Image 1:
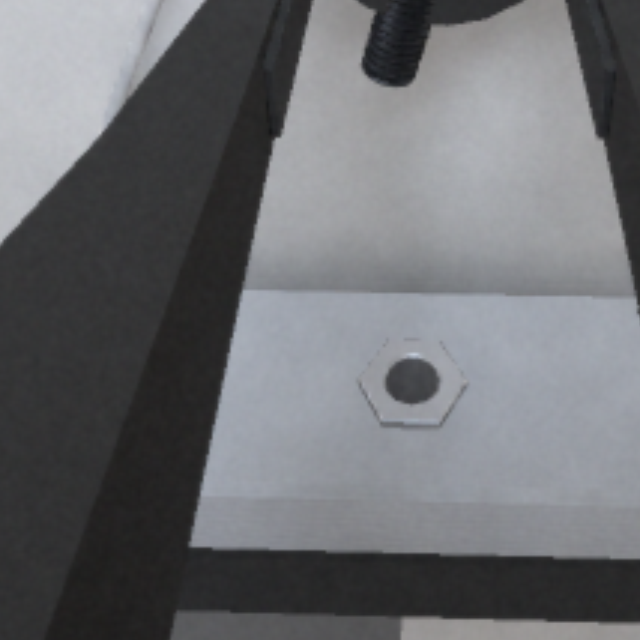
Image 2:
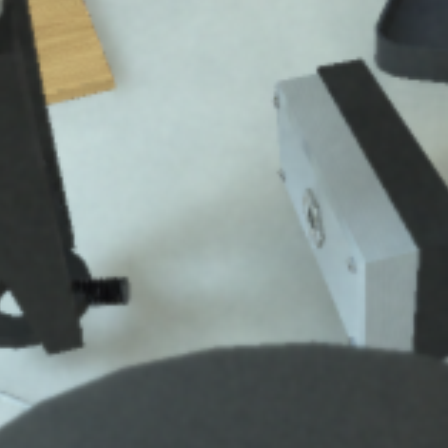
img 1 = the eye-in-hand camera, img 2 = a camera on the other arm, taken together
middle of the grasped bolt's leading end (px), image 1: [387, 71]
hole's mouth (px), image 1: [412, 378]
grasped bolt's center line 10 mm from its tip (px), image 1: [402, 23]
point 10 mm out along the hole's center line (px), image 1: [411, 343]
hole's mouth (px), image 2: [310, 219]
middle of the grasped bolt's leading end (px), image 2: [126, 290]
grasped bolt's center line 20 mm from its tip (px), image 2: [68, 293]
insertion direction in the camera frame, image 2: [0.96, -0.21, 0.16]
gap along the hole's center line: 0.066 m
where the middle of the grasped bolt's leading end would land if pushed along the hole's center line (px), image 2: [314, 247]
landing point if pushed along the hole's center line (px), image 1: [395, 335]
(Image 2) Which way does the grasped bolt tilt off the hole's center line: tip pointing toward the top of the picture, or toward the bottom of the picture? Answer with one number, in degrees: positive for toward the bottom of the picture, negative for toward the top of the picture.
10
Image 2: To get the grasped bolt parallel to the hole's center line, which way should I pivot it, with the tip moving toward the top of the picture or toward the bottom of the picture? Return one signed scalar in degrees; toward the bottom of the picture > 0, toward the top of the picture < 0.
-10
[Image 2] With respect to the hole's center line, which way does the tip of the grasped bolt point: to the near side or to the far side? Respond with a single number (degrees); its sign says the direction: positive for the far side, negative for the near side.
-11
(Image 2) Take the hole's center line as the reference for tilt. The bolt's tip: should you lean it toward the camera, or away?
away
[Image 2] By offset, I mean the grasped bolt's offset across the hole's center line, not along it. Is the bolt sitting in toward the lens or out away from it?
out
